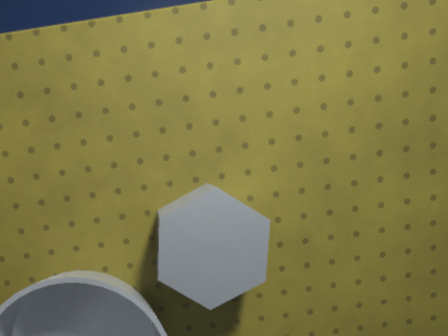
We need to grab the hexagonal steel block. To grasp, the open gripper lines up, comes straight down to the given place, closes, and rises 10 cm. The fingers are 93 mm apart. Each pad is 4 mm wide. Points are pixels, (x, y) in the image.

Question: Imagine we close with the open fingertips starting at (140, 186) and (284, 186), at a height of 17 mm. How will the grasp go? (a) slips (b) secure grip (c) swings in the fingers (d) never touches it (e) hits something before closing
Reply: a
